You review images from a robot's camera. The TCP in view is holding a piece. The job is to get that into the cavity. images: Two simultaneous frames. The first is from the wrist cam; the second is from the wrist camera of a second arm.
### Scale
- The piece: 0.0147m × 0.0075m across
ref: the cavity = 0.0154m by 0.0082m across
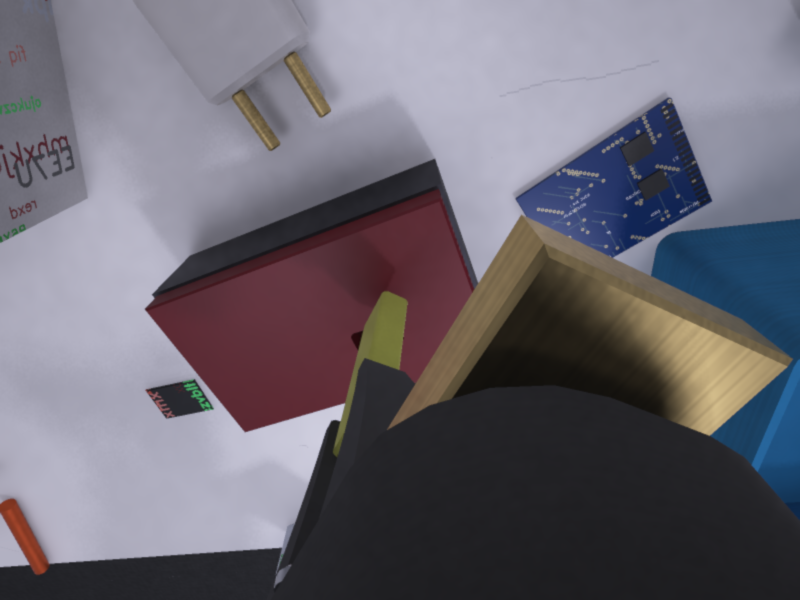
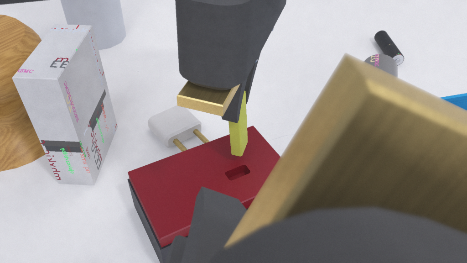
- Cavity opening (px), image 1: (377, 337)
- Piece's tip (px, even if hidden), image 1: (385, 313)
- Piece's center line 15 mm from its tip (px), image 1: (379, 347)
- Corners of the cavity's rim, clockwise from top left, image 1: (349, 334), (395, 319), (405, 340), (360, 354)
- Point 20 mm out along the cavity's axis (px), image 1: (373, 381)
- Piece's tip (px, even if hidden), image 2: (239, 148)
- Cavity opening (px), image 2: (237, 172)
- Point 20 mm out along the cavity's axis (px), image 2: (238, 150)
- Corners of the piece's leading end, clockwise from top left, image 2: (238, 140), (246, 142), (240, 156), (232, 154)
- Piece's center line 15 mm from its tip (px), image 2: (238, 132)
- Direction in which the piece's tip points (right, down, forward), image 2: [0.05, 0.70, 0.71]
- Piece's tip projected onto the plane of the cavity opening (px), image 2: (239, 156)
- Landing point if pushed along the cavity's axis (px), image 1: (386, 299)
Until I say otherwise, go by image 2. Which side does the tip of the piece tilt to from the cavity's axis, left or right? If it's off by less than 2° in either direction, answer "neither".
Right
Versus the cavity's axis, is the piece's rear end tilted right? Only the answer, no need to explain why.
No
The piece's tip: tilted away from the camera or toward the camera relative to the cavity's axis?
Away
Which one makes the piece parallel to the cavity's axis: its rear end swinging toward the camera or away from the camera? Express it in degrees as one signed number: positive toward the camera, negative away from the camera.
-3
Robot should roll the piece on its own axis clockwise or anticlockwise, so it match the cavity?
clockwise
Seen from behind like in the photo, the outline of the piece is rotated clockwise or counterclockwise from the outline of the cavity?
counterclockwise
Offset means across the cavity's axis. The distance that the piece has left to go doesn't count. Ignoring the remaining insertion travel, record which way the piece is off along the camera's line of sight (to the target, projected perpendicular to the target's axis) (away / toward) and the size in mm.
Away, 14.2 mm
